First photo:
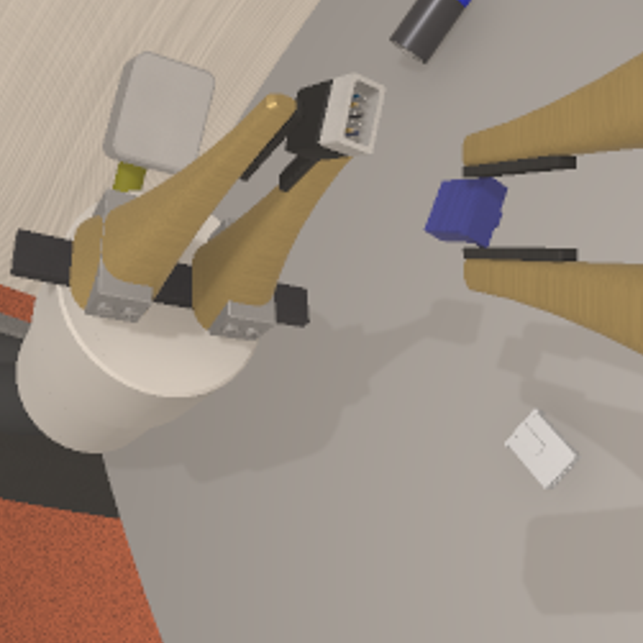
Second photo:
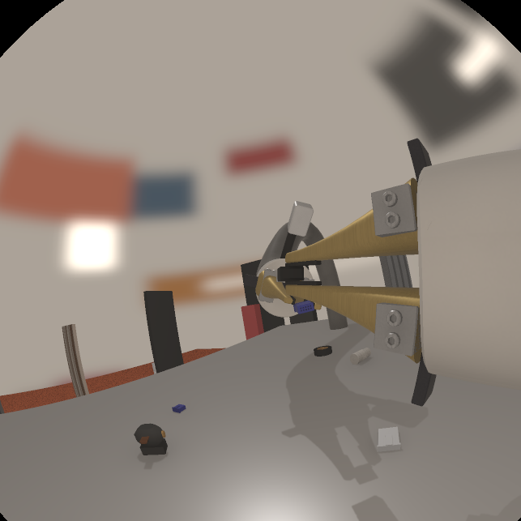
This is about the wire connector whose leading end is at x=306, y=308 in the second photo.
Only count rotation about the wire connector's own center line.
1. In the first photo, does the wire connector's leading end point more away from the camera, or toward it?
away

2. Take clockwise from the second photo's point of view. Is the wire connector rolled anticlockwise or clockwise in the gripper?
anticlockwise
